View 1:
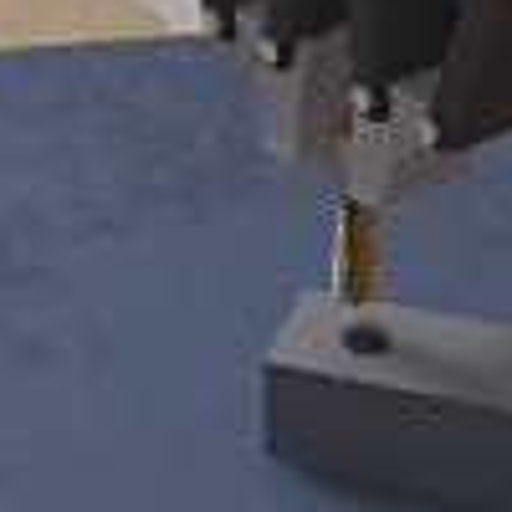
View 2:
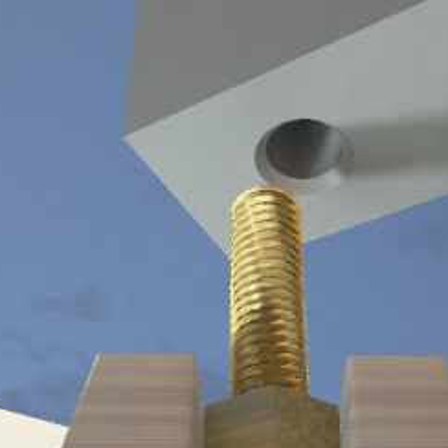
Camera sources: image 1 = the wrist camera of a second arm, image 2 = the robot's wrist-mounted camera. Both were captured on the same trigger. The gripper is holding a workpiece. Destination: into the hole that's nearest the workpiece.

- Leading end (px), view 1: (352, 295)
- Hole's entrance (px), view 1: (368, 338)
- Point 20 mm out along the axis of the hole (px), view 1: (370, 250)
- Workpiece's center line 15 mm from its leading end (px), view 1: (358, 227)
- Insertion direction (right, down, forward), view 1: [-0.02, 0.78, 0.62]
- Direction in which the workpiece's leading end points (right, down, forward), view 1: [-0.07, 0.79, 0.61]
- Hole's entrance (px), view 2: (304, 158)
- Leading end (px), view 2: (265, 210)
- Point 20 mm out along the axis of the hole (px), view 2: (306, 300)
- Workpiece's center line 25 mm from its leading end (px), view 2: (269, 398)
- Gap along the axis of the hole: 7.7 mm
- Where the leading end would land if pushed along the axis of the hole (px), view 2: (266, 158)
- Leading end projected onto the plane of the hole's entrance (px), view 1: (352, 328)
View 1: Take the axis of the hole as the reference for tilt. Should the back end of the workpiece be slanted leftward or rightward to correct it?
It should be slanted leftward.
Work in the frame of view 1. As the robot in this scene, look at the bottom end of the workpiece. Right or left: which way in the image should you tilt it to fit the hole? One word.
right
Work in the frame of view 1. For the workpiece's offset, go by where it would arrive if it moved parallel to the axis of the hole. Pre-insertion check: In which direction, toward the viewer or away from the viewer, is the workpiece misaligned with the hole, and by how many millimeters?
Away from the viewer, 3.0 mm
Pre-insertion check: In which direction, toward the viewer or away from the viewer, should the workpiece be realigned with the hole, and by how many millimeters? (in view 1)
Toward the viewer, 3.0 mm
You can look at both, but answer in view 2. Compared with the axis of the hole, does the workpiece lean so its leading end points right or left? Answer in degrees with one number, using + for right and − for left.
-1
